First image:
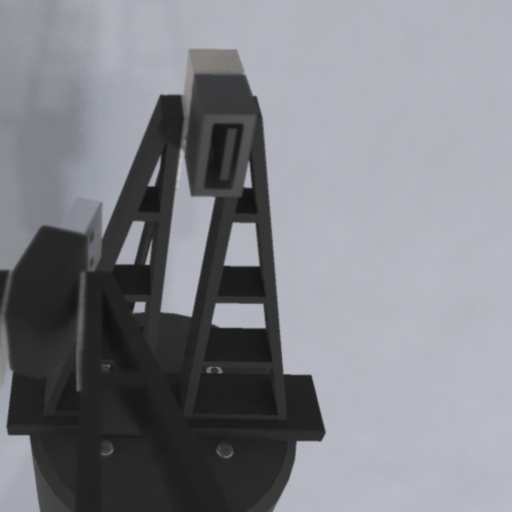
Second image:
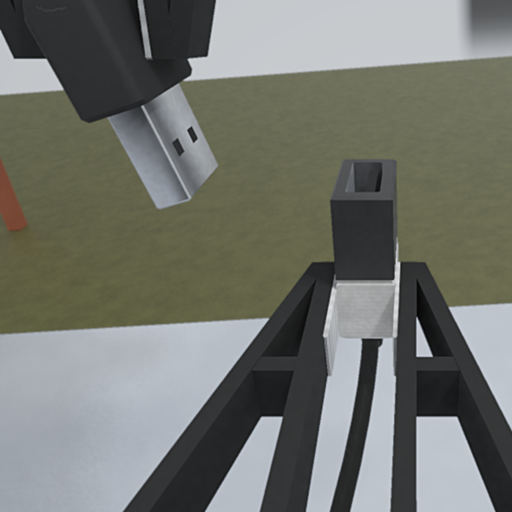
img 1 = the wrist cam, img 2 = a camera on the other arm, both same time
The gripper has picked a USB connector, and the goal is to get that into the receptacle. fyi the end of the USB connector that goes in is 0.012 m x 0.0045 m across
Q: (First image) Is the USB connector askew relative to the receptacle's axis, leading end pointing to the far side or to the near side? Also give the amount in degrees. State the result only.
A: 3° to the far side

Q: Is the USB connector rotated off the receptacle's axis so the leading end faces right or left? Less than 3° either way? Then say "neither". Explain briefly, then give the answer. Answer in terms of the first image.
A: Leading end at (89, 227)
20 mm back along its center line: (47, 305)
If it were straight, that would be at (87, 310)
The difference has a component of 39.1 px left
At about 6.65 px/mm, that's 39.1 / 6.65 = 5.9 mm
Its back end leans asin(5.9 / 20) = 17° that way, so its leading end points right
Answer: Right

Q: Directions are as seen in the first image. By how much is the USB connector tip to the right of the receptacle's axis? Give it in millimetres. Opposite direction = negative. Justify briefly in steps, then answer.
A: Leading end at (89, 227), receptacle at (223, 157)
Gap along the axis ≈ 3.1 mm
Pushed straight in, it lands at (90, 216)
Its miss has a component of 137.7 px left
Scale that way ≈ 6.0 px/mm
Offset = 137.7 / 6.0 = 23.0 mm
Answer: -23.0

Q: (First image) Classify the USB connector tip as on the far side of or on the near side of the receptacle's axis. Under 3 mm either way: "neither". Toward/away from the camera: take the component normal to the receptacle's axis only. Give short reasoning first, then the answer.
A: The first image: leading end at (89, 227), receptacle at (223, 157)
The second image: leading end at (190, 187), receptacle at (365, 176)
Let g be the gap along the axis, d the offset away from the first image's camera, and s the offset to the right in the first image
s ≈ -23.0 mm
In the first image it looks 5.5 mm out along the axis: 0.55 g + 0.82 d + 0.16 s = 5.5
In the second image it looks -0.7 mm out along the axis: 0.94 g - 0.35 d + 0.02 s = -0.7
Solving: g = 3.1 mm, d = 9.1 mm
Answer: Far side
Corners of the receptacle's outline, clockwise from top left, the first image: (213, 122), (244, 123), (232, 189), (203, 189)
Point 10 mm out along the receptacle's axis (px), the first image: (231, 193)
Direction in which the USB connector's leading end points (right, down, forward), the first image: [0.32, -0.63, 0.71]
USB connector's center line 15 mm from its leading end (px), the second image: (131, 72)
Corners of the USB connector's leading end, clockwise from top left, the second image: (189, 176), (219, 166), (191, 200), (157, 210)
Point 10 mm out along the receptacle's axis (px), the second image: (362, 109)
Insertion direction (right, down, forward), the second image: [0.00, 0.88, 0.47]
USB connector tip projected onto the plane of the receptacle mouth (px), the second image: (194, 209)

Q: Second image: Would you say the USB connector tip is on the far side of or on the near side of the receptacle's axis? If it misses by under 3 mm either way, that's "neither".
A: Near side

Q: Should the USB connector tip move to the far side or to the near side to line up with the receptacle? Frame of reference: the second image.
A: Far side
